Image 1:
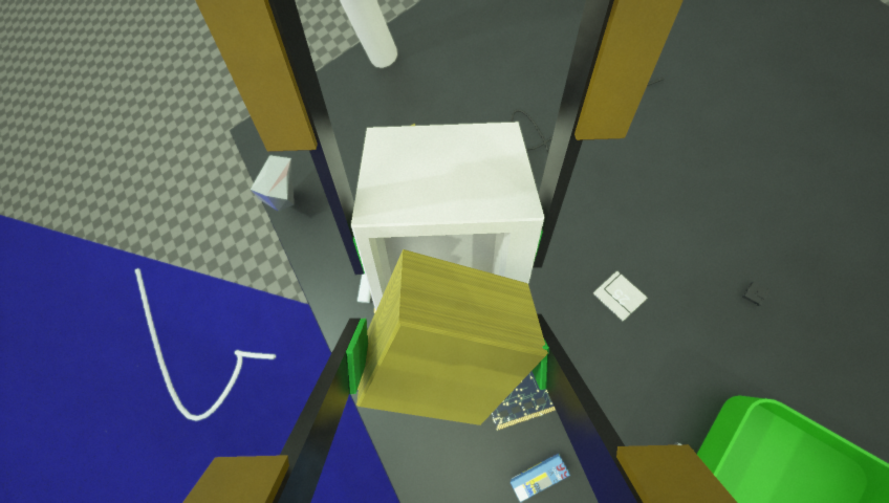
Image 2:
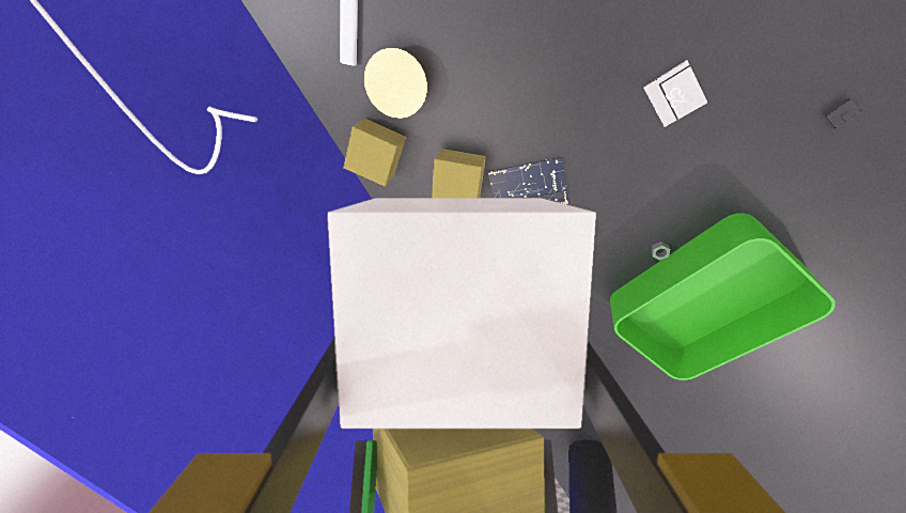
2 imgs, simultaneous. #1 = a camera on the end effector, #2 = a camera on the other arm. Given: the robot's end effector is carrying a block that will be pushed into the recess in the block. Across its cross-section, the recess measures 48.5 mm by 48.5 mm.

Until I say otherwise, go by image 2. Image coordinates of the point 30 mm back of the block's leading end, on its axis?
(451, 499)
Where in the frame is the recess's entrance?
(450, 374)
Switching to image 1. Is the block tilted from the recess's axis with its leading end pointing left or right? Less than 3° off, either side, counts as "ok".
ok
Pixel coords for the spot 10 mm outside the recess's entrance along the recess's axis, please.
(442, 297)
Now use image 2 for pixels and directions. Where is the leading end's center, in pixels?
(450, 420)
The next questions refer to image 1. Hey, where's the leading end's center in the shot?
(442, 308)
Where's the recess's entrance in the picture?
(441, 277)
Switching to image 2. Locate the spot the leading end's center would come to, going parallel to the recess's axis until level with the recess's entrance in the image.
(450, 378)
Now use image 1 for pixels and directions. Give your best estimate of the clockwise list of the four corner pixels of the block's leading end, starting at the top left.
(404, 249), (524, 282), (472, 353), (368, 331)
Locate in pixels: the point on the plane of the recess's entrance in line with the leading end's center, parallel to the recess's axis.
(441, 273)
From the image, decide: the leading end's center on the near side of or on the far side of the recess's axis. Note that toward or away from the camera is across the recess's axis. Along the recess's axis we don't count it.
near side
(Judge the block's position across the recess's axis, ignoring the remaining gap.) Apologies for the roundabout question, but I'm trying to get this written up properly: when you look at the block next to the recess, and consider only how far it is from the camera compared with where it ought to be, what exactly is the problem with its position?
It's too close to the camera
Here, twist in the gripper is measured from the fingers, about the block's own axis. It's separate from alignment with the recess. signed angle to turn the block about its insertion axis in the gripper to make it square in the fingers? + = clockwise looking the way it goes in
-22°
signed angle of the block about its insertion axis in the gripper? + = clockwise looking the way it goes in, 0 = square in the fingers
+22°
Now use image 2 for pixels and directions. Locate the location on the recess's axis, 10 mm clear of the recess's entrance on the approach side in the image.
(450, 399)
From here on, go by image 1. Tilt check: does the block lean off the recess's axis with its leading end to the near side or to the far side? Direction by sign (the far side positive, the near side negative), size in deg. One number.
9
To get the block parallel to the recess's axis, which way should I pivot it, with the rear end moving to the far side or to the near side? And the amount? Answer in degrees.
far side, 9°
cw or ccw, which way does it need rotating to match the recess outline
ccw
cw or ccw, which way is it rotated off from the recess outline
cw
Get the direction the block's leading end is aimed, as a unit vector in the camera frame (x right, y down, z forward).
[-0.04, -0.65, 0.76]
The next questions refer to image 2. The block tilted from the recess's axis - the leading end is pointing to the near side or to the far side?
far side
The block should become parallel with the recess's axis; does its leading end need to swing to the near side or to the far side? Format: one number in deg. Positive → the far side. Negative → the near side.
-9
